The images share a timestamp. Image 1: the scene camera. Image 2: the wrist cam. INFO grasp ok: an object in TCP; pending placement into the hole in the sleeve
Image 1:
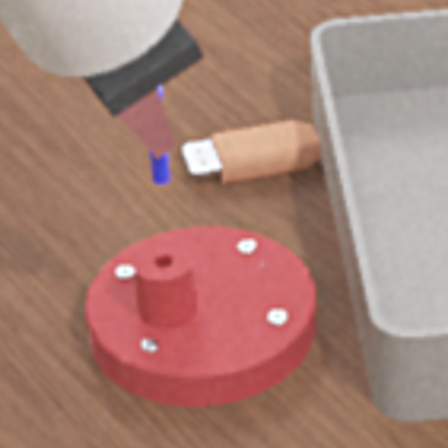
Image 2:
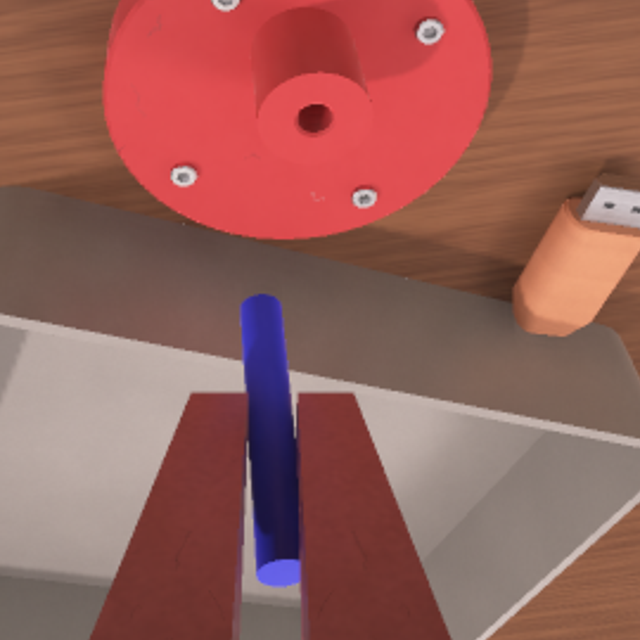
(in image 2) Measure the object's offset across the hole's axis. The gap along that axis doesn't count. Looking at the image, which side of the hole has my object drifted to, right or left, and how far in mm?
Left, 9.6 mm
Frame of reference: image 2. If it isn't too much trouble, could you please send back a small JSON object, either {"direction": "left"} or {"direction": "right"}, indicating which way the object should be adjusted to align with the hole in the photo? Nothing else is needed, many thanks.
{"direction": "right"}
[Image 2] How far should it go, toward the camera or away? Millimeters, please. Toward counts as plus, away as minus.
-3.4 mm
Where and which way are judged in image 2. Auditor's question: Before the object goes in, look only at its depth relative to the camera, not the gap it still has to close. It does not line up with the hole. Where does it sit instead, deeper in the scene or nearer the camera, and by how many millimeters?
Nearer the camera, 3.4 mm
